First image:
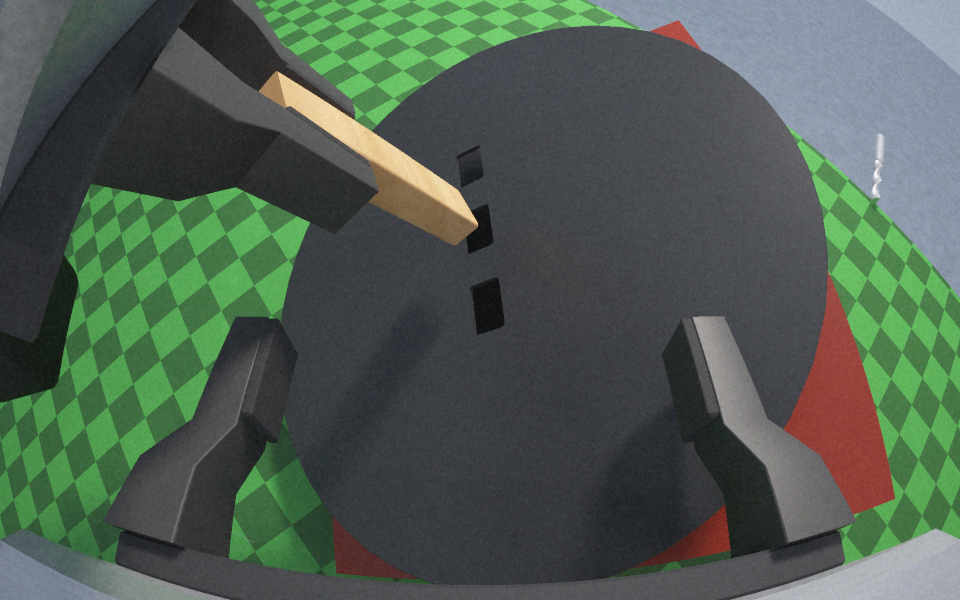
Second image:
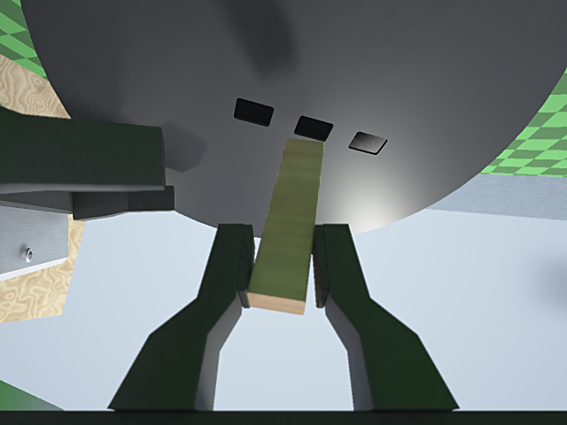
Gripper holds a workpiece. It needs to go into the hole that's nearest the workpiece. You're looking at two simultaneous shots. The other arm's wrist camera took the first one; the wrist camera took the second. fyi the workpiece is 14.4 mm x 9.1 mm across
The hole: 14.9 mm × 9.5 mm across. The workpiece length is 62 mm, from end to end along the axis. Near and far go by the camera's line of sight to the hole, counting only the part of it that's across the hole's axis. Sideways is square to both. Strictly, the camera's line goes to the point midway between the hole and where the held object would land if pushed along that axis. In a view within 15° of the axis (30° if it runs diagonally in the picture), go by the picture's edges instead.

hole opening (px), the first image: x=477, y=228
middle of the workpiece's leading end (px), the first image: x=455, y=217
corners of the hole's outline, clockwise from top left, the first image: x=461, y=215, x=488, y=202, x=493, y=243, x=465, y=255
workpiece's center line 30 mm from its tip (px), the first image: x=381, y=173
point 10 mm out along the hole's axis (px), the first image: x=458, y=212
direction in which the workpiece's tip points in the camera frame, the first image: [0.50, 0.19, 0.85]
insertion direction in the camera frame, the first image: [0.52, 0.33, 0.79]
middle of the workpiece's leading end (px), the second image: x=304, y=149
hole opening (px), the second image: x=313, y=129
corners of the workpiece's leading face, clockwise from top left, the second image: x=286, y=138, x=324, y=141, x=322, y=160, x=286, y=157
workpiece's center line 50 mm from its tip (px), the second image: x=283, y=261
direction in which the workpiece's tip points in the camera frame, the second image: [0.16, -0.76, 0.63]
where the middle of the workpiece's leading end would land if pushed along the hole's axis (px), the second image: x=303, y=128
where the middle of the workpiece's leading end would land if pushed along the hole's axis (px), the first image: x=481, y=238
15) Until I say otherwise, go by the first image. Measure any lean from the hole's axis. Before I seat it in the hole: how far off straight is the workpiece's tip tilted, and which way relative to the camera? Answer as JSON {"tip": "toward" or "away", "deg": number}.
{"tip": "away", "deg": 7}
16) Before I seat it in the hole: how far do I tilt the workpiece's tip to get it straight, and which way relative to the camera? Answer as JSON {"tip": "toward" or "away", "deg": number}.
{"tip": "toward", "deg": 7}
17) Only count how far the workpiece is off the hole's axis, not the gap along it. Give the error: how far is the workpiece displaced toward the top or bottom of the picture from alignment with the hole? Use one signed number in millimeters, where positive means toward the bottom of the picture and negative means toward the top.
+1 mm
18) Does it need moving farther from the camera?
Yes.
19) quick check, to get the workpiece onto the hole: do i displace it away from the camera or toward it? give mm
away from the camera, 4 mm
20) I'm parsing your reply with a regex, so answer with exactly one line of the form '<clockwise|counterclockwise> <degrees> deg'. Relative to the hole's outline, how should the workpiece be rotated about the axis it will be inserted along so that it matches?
clockwise 17 deg
